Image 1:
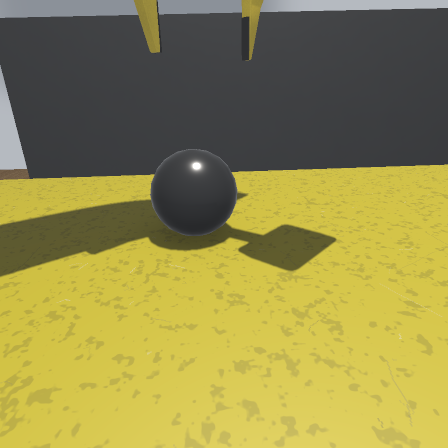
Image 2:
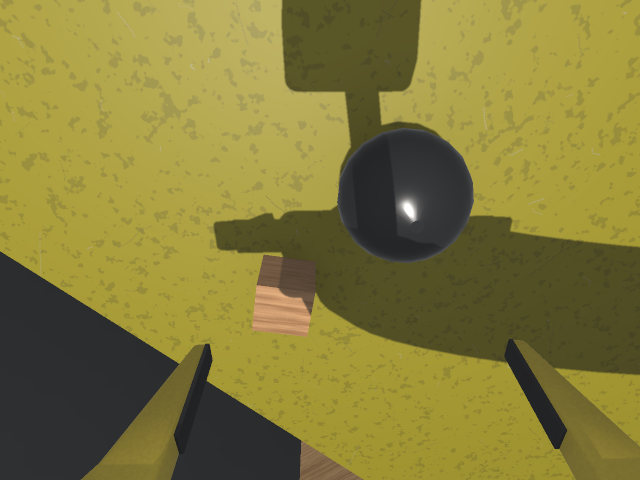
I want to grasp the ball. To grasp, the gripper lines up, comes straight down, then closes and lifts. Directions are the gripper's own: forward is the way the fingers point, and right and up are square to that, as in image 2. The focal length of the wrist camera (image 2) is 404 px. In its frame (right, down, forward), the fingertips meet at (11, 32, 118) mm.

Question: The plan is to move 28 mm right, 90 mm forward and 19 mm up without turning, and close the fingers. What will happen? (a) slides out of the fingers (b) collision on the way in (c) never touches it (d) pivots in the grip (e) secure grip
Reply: e
